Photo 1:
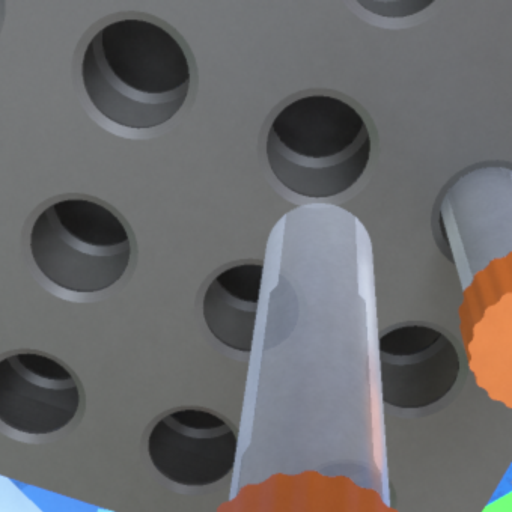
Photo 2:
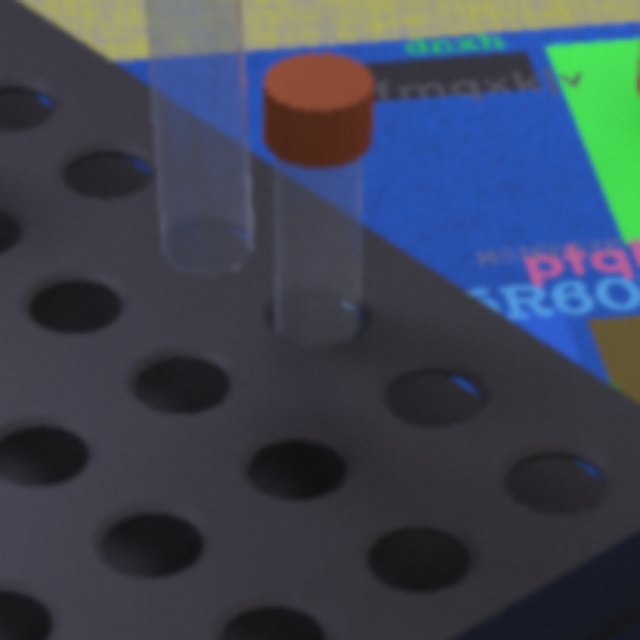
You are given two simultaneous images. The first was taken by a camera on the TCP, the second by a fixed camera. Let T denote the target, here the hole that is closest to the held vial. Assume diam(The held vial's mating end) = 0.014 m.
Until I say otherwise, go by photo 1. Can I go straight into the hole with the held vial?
Not yet. Move the held vial 0.54 cm closer to the camera. Then guide it straight in.
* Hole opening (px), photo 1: (318, 149)
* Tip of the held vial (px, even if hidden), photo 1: (319, 251)
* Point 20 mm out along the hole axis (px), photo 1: (319, 195)
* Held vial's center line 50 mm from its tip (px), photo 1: (311, 442)
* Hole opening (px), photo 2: (182, 380)
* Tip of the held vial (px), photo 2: (208, 253)
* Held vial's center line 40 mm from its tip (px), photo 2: (194, 26)
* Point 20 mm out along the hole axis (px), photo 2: (179, 278)
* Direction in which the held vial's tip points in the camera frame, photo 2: [0.03, 0.73, 0.68]
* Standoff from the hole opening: 2.65 cm
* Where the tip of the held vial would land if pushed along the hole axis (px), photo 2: (211, 390)
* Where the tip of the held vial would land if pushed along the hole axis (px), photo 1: (317, 184)

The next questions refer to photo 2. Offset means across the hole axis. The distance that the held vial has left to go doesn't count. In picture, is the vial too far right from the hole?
Yes

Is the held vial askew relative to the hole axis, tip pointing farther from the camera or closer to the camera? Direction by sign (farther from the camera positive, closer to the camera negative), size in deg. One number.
1
